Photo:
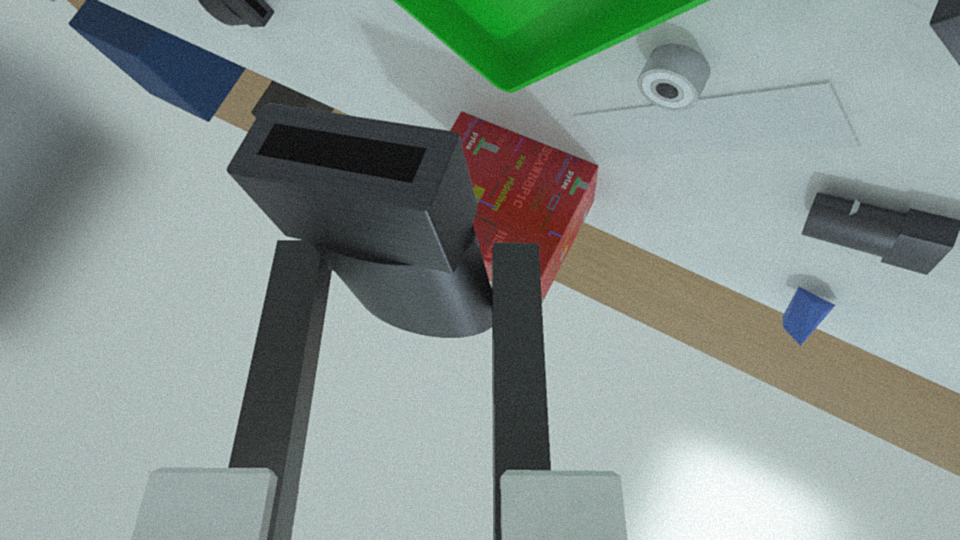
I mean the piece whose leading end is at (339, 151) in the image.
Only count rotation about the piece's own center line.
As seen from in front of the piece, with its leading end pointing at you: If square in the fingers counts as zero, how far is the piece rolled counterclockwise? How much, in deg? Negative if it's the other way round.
-17
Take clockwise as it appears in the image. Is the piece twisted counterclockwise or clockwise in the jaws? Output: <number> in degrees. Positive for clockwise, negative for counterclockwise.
17
